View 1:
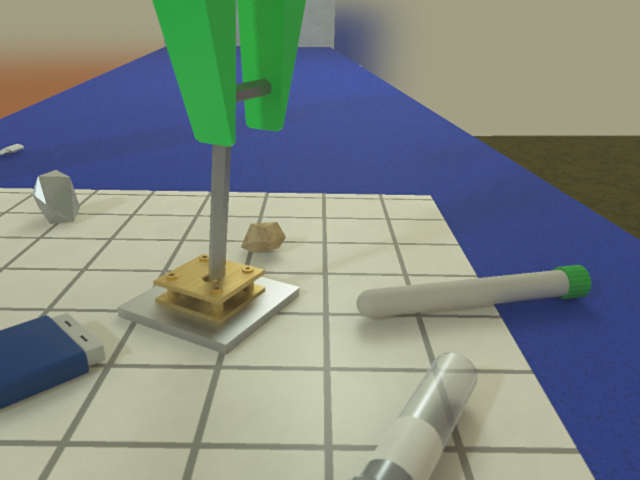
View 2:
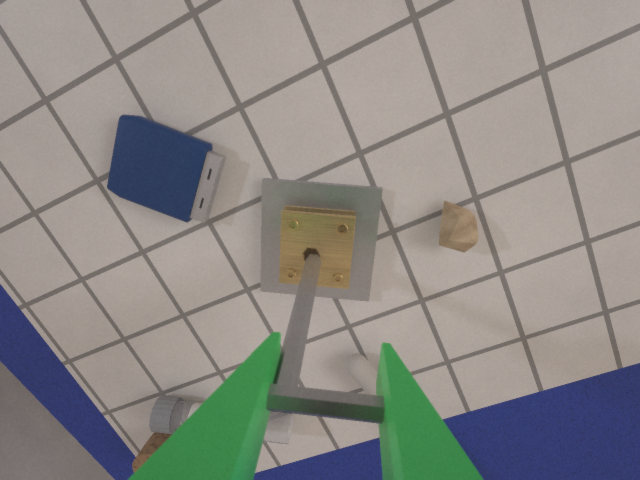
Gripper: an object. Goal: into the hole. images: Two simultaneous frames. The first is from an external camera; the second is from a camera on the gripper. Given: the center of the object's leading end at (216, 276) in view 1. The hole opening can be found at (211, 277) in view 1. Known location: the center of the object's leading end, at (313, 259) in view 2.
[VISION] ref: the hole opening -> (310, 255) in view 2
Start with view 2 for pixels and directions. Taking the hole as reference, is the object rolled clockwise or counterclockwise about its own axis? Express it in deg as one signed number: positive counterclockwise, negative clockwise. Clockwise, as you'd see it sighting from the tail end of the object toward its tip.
0
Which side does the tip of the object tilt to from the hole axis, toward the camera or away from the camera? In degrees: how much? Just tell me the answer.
toward, 7°
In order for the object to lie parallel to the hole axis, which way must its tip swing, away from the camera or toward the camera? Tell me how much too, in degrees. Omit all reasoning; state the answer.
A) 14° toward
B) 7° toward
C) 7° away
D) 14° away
C
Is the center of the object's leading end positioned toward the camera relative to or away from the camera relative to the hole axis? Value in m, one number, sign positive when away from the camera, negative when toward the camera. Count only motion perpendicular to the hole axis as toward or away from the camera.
+0.002
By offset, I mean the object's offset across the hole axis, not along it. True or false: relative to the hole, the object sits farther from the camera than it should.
True
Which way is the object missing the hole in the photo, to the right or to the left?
It's missing it to the right.
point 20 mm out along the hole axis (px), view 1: (208, 234)
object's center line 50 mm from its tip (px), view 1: (221, 165)
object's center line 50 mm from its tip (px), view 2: (297, 332)
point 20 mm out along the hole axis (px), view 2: (306, 273)
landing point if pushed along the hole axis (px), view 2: (313, 259)
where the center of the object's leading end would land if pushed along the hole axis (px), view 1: (216, 277)
